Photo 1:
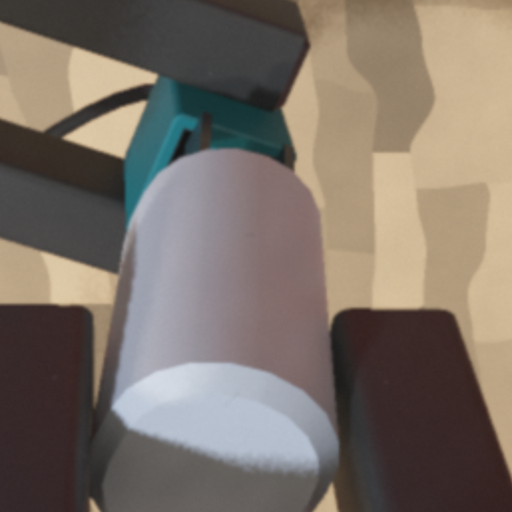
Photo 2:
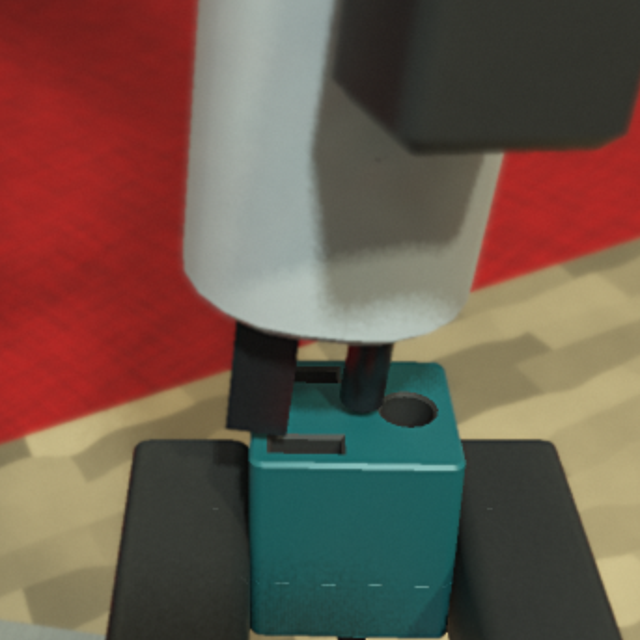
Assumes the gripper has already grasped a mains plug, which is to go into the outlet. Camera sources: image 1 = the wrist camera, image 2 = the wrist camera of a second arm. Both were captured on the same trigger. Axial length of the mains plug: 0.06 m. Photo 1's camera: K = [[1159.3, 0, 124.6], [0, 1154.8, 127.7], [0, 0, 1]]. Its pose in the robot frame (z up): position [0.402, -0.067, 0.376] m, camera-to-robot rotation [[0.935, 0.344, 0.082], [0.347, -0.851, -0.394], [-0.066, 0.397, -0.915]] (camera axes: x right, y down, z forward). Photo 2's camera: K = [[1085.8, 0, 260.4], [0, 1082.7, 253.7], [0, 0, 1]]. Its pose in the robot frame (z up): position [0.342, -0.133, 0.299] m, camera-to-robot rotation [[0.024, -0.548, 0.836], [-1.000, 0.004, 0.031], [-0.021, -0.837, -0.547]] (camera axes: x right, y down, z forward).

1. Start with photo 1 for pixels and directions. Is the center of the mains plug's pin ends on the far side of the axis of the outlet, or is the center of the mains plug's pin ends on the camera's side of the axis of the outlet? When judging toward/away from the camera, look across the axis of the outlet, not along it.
Camera's side

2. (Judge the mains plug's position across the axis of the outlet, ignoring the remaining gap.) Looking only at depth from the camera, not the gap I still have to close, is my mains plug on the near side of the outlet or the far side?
It's on the near side.

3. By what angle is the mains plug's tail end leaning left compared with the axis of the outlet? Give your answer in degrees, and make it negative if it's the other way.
7

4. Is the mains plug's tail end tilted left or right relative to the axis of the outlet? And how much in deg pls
7 degrees left

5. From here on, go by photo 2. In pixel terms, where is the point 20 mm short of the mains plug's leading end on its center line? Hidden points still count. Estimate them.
(329,239)

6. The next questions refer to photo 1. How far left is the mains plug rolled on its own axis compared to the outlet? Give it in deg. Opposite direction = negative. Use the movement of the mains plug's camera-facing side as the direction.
-1

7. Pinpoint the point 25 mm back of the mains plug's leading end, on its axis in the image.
(219,274)

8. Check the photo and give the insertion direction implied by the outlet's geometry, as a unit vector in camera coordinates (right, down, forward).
[-0.02, -0.44, 0.90]

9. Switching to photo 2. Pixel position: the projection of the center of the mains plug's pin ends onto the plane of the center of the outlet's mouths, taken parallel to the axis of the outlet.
(306,407)

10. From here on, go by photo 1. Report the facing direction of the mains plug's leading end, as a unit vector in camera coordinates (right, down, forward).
[0.10, -0.49, 0.87]

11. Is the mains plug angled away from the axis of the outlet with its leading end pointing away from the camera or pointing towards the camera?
Towards

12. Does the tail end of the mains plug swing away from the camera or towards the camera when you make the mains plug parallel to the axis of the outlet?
Towards

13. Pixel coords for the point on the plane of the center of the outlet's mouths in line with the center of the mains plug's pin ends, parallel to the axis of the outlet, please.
(224,167)

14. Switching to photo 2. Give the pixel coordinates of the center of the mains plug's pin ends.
(306,395)

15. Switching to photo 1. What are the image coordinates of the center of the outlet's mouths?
(210,195)

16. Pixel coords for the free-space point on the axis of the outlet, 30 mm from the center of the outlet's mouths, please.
(230,312)

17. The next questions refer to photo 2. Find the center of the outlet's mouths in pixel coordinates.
(353,408)

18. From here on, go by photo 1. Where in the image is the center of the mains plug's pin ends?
(225,172)
